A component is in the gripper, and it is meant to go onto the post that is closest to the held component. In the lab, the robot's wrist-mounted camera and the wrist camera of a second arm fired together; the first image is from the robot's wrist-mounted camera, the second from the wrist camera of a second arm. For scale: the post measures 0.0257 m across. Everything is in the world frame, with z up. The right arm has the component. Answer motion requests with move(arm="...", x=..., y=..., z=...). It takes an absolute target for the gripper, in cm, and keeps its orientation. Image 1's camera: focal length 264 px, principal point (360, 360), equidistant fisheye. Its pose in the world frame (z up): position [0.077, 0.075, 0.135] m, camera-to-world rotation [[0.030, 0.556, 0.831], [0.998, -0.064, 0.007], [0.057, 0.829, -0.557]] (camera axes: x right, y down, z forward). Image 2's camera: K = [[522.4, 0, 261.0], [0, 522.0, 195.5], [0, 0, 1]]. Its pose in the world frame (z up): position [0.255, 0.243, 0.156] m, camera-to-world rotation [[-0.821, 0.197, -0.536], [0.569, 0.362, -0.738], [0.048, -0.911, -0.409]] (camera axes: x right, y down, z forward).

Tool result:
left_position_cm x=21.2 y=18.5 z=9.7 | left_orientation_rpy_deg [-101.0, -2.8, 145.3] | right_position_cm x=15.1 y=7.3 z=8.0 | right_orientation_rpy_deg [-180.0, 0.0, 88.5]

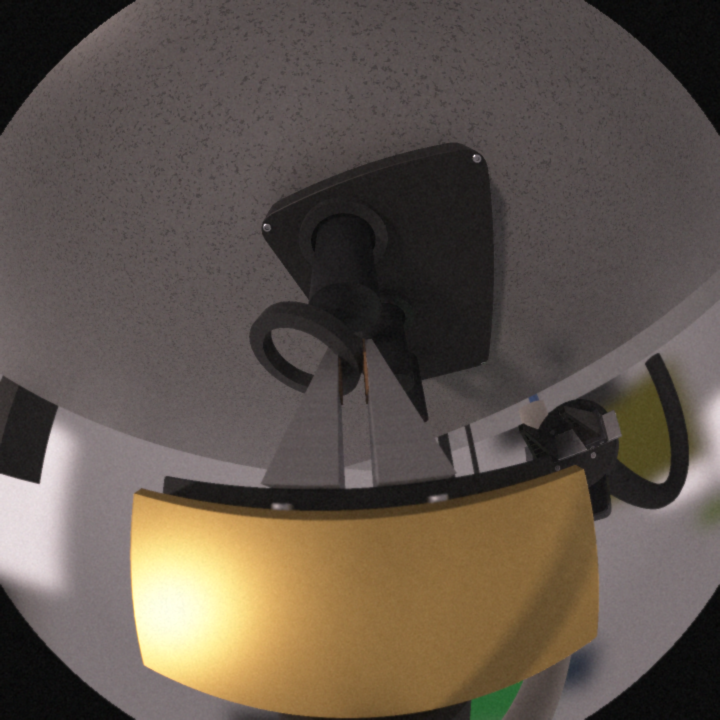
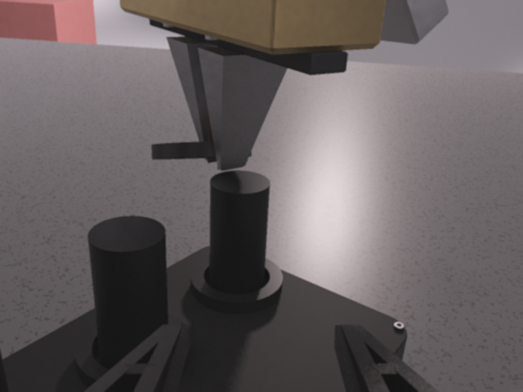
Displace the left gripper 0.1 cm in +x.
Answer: move(arm="left", x=21.3, y=18.5, z=9.7)
